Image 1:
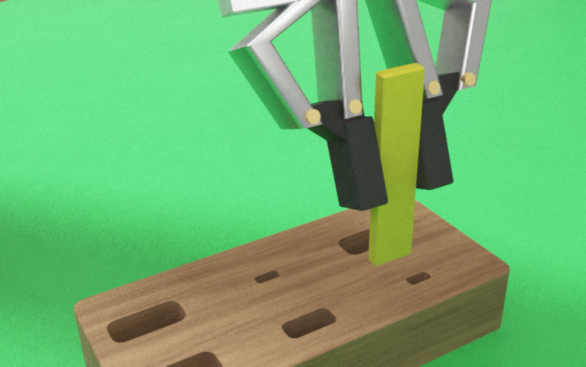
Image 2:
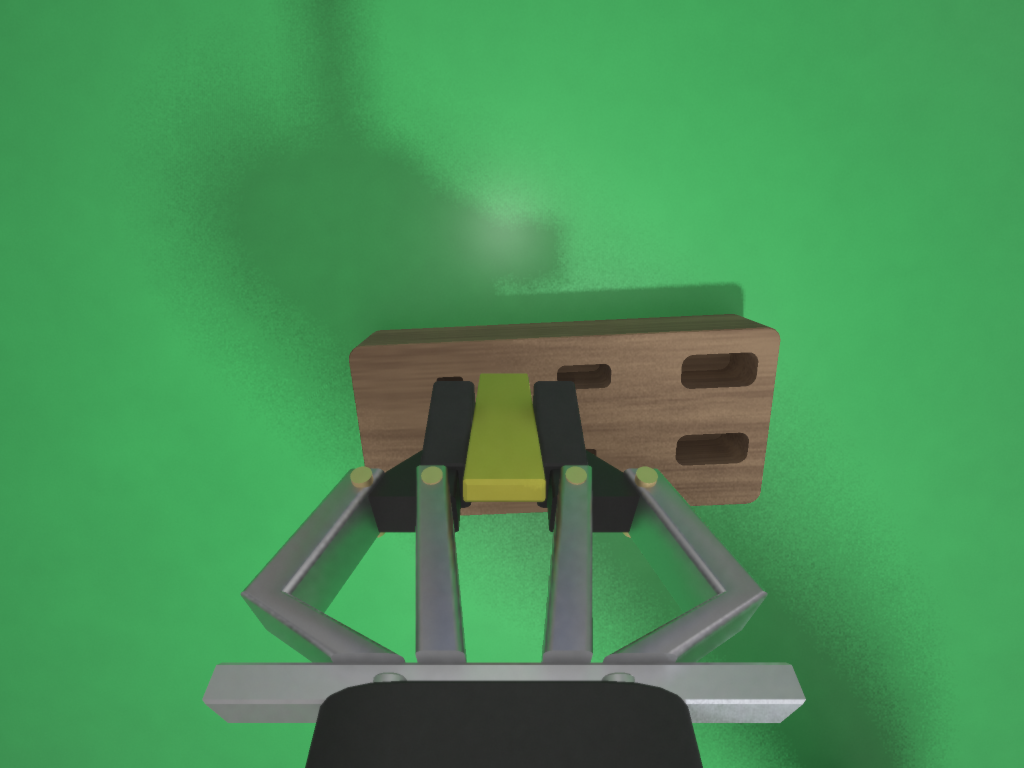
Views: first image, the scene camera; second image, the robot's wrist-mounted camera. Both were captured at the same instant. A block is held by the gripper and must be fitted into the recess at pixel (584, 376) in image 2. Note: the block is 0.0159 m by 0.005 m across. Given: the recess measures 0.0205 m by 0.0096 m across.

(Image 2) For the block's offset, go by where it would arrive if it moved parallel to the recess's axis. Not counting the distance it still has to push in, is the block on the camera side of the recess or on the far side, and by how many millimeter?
On the camera side, 14.4 mm.

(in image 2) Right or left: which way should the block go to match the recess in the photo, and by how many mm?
Right, 27.6 mm

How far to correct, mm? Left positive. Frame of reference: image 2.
-27.6 mm

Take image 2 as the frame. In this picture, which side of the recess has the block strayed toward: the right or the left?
It has strayed toward the left.

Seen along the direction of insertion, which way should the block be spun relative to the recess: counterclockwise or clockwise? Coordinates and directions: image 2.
It should be spun counterclockwise.

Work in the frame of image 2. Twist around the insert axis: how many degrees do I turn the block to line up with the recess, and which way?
3°, counterclockwise

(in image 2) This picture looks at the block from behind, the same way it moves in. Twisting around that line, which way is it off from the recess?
Clockwise.
